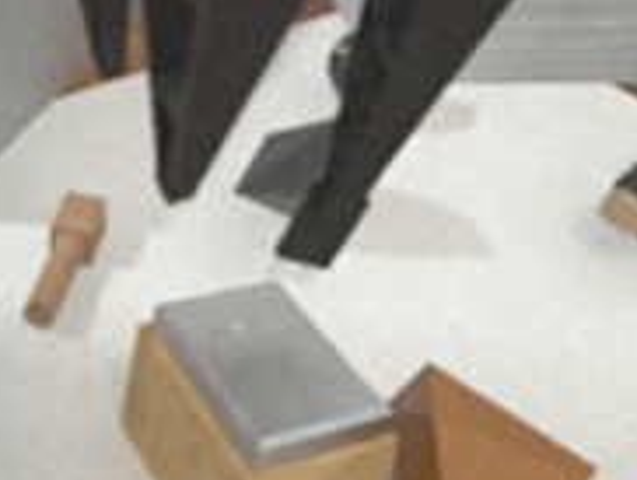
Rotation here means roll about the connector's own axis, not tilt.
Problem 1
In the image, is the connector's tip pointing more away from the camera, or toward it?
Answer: away
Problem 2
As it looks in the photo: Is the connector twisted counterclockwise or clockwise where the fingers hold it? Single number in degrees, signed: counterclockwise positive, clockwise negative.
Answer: 11
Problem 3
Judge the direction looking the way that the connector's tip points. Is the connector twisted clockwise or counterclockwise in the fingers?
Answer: counterclockwise
